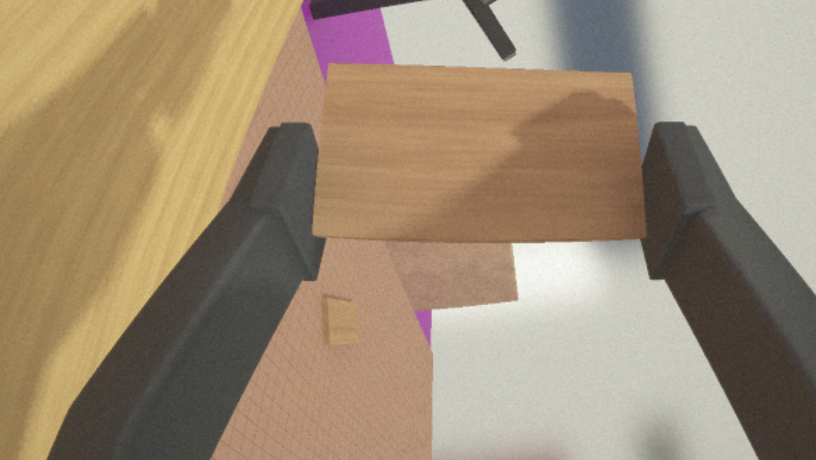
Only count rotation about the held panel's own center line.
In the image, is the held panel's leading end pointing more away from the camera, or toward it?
away
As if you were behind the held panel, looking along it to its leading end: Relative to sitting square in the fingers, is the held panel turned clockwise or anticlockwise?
clockwise
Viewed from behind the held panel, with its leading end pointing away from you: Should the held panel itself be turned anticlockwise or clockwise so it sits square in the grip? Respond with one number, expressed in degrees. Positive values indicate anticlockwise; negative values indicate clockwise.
5
